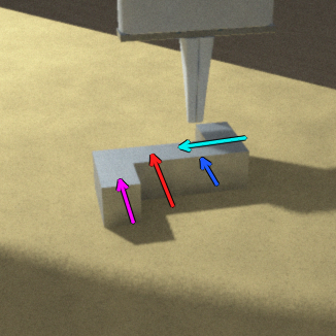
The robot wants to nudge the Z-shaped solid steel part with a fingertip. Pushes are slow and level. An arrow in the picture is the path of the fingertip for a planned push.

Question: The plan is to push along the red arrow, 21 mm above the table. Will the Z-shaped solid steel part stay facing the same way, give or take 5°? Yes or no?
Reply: No
